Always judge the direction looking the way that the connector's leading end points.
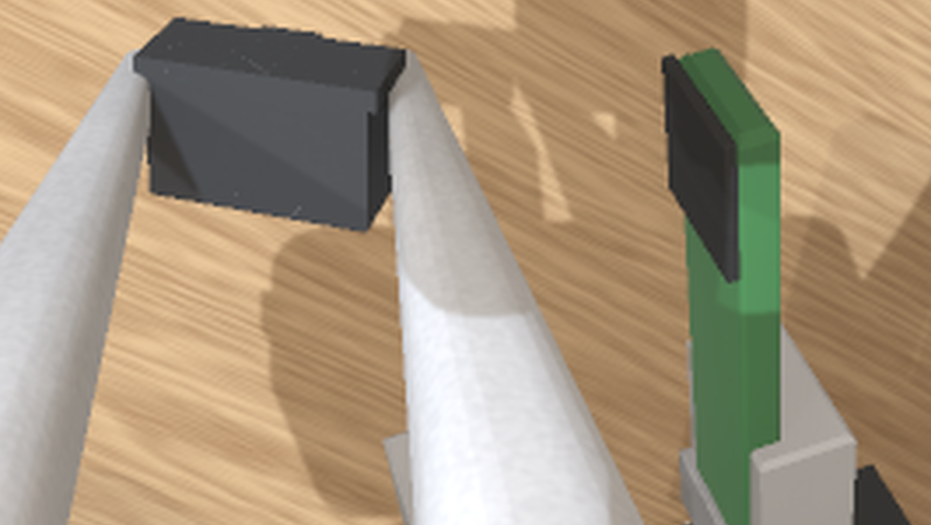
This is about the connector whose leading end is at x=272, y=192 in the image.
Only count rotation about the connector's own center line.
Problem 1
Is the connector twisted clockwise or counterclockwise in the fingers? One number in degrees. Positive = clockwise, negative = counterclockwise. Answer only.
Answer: 19
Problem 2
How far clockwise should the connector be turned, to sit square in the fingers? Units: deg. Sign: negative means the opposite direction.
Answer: -19
